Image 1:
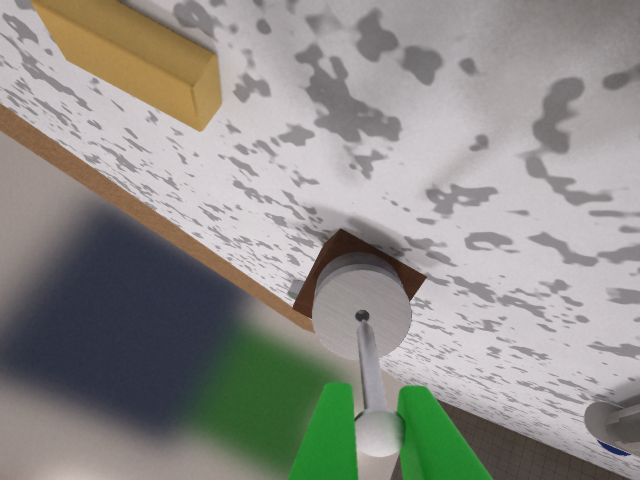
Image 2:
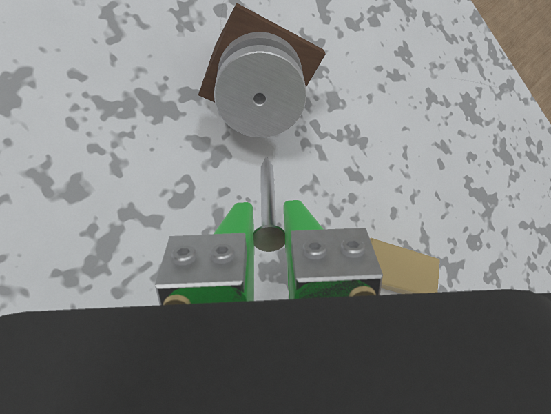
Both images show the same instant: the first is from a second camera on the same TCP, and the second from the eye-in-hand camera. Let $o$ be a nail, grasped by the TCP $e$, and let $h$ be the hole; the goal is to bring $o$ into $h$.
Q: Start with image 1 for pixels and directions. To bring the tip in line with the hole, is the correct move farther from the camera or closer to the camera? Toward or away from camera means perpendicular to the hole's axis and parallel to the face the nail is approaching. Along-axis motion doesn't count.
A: Farther

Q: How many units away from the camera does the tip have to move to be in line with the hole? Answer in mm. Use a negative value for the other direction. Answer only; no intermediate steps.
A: +11.5

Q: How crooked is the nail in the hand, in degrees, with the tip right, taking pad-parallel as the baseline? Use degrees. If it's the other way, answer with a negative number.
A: 0

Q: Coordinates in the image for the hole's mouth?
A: (362, 316)

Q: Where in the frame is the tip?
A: (363, 320)

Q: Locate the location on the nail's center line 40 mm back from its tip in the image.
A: (377, 418)

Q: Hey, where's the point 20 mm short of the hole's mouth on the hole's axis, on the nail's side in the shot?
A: (366, 345)

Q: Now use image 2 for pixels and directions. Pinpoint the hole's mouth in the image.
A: (259, 99)

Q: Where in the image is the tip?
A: (266, 157)

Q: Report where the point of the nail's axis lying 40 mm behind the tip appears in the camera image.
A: (269, 230)

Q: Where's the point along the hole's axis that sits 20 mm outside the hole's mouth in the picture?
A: (260, 123)

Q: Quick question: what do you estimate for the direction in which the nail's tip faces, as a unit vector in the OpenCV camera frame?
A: [-0.04, -0.65, 0.76]

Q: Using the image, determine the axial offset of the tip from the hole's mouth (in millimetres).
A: 25.0 mm

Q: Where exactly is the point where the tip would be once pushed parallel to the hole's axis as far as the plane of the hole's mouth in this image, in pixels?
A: (265, 124)

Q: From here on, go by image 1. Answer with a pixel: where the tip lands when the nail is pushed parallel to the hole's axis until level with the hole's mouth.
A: (358, 287)
